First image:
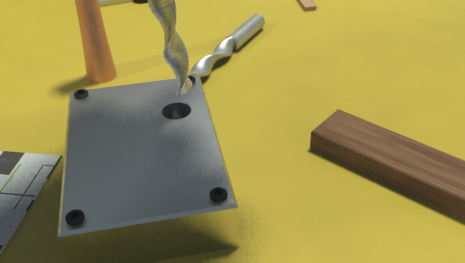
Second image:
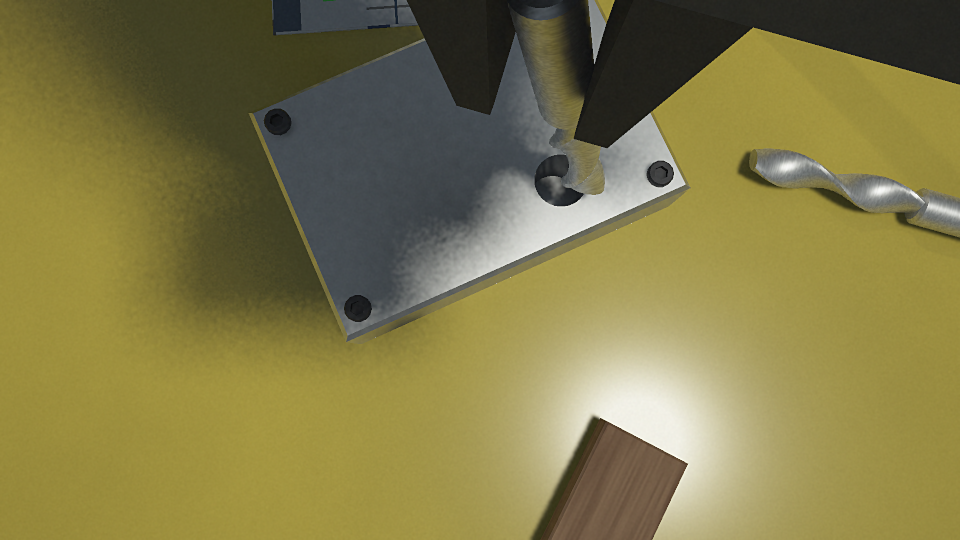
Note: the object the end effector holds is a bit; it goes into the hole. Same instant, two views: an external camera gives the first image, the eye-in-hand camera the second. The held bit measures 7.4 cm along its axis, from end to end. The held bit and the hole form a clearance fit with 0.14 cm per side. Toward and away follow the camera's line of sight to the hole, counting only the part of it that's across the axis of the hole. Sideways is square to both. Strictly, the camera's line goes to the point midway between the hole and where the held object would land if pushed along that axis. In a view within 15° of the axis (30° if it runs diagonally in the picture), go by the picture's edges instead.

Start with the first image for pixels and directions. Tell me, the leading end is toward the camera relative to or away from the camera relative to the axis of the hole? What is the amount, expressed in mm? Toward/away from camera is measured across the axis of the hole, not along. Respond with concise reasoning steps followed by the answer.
The first image: leading end at (184, 88), hole at (176, 110)
The second image: leading end at (583, 183), hole at (560, 180)
Let g be the gap along the axis, d the offset away from the first image's camera, and s the offset to the right in the first image
s ≈ 4.1 mm
In the first image it looks 8.4 mm out along the axis: 0.82 g + 0.57 d - 0.01 s = 8.4
In the second image it looks 4.7 mm across the axis (right is positive): 0.72 d + 0.69 s = 4.7
Solving: g = 8.5 mm, d = 2.6 mm
Answer: Away, 2.6 mm
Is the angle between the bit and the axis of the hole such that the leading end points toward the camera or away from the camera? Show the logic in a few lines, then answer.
Leading end at (184, 88)
30 mm back along its center line: (168, 28)
If it were straight, that would be at (177, 19)
The difference has a component of 5.9 px toward the camera
At about 1.2 px/mm, that's 5.9 / 1.2 = 4.9 mm
Its rear end leans asin(4.9 / 30) = 9° that way, so its leading end points away from the camera
Answer: Away
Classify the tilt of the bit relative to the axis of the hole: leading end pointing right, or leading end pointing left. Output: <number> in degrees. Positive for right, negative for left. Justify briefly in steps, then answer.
Leading end at (184, 88)
30 mm back along its center line: (168, 28)
If it were straight, that would be at (177, 19)
The difference has a component of 10.3 px left
At about 2.77 px/mm, that's 10.3 / 2.77 = 3.7 mm
Its rear end leans asin(3.7 / 30) = 7° that way, so its leading end points right
Answer: 7
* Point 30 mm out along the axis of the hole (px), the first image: (169, 44)
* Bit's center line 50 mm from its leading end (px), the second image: (563, 77)
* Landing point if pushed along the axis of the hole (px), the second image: (578, 193)
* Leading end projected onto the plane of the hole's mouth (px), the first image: (186, 106)
